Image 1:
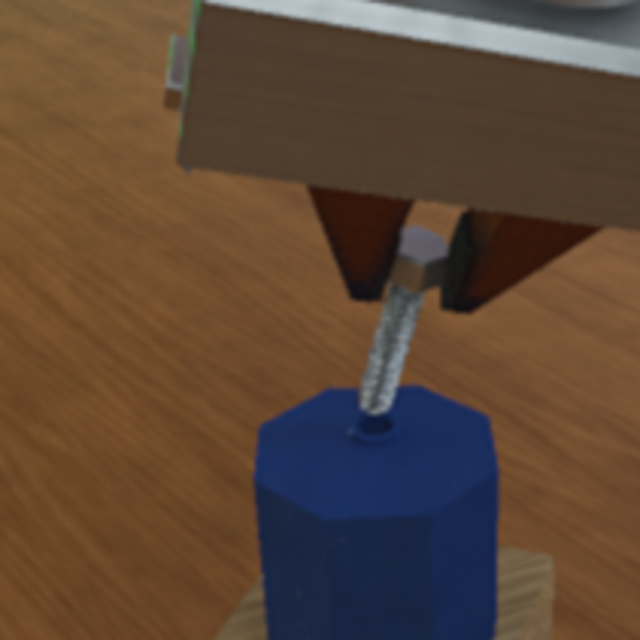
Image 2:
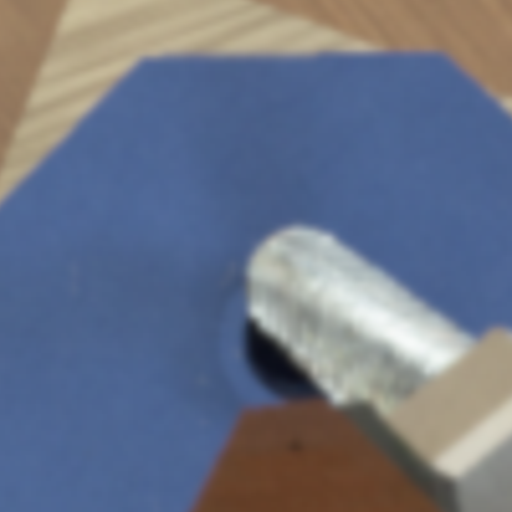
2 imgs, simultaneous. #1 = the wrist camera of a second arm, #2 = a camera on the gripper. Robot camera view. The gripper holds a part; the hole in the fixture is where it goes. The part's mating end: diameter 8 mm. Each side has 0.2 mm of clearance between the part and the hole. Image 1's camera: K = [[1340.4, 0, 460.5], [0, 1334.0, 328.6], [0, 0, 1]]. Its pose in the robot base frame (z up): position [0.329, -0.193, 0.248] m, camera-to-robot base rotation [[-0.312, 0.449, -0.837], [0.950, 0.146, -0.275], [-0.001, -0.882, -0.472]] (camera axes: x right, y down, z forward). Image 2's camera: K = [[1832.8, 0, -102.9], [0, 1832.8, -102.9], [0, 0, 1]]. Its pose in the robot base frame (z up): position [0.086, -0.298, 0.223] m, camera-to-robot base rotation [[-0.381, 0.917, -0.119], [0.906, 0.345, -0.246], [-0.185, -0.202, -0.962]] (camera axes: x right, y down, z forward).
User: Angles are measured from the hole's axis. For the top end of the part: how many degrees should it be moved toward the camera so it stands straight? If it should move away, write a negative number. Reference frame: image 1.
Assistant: -13.4°
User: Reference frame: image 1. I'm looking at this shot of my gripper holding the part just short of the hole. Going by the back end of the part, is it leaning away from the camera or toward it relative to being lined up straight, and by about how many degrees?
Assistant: Toward the camera, 13.4°
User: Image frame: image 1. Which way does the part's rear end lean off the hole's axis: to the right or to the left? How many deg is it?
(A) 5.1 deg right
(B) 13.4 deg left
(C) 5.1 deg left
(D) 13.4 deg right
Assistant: D
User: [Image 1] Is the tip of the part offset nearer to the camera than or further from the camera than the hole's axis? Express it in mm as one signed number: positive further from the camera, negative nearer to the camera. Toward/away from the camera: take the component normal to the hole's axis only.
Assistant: 4.3
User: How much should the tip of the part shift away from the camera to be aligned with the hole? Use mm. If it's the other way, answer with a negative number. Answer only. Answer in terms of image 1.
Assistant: -4.3
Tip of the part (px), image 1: [373, 402]
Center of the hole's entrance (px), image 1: [375, 425]
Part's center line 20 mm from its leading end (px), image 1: [392, 339]
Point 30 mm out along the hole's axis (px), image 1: [370, 309]
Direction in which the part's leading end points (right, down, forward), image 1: [-0.25, 0.74, 0.63]
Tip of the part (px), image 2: [298, 282]
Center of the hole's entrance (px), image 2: [301, 343]
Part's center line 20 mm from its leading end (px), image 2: [388, 360]
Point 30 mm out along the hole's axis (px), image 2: [316, 360]
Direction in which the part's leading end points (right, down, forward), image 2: [-0.05, -0.02, 1.00]
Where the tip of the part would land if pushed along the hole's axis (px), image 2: [297, 282]
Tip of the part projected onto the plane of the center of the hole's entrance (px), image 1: [374, 415]
